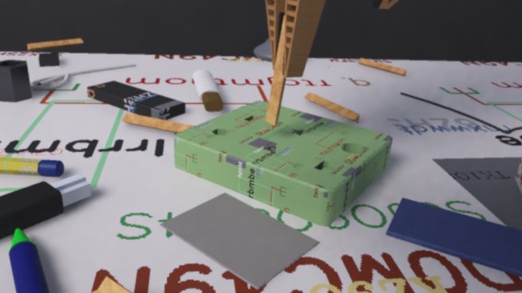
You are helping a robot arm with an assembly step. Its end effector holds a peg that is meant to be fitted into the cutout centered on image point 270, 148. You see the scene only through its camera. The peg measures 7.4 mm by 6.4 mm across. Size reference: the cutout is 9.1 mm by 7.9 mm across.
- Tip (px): (272, 123)
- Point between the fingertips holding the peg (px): (287, 73)
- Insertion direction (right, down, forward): [-0.06, 0.92, 0.38]
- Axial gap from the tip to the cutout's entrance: 9 mm
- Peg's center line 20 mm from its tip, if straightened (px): (274, 88)
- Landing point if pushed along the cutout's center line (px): (271, 137)
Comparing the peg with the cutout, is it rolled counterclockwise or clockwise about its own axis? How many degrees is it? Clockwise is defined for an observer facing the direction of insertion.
Unclear from this view: somewhere between 17° clockwise and 18° counterclockwise. I'd look again from closer, or from another side.
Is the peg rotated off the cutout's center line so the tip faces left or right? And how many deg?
6° left
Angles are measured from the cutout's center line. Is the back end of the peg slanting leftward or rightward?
It slants rightward.
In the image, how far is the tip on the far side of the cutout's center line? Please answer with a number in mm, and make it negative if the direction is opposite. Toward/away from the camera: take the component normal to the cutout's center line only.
14
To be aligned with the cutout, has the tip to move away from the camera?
No
